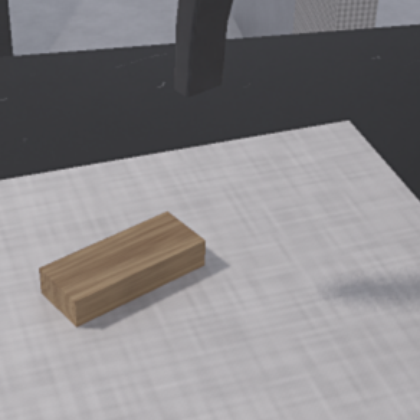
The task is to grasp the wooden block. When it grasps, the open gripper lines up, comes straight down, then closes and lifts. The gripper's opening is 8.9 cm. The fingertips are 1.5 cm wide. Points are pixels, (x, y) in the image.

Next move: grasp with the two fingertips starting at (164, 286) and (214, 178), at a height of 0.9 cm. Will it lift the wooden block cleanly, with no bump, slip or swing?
No.
